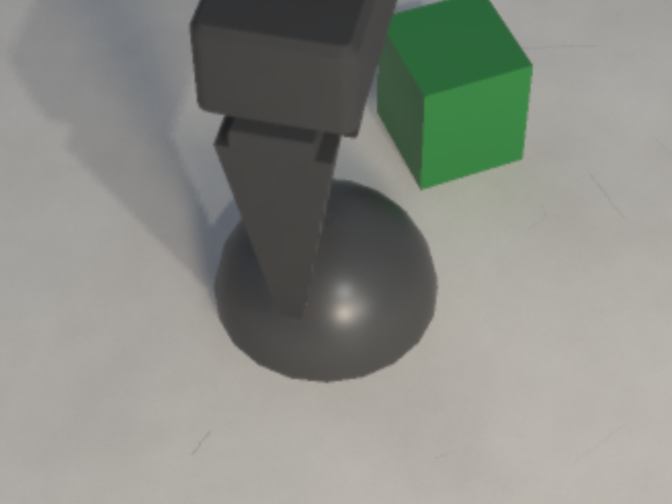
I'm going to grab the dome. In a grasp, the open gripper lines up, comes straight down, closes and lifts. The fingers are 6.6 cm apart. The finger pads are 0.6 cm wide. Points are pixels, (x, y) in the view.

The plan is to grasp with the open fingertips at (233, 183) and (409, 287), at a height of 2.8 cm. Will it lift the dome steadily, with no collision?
No.
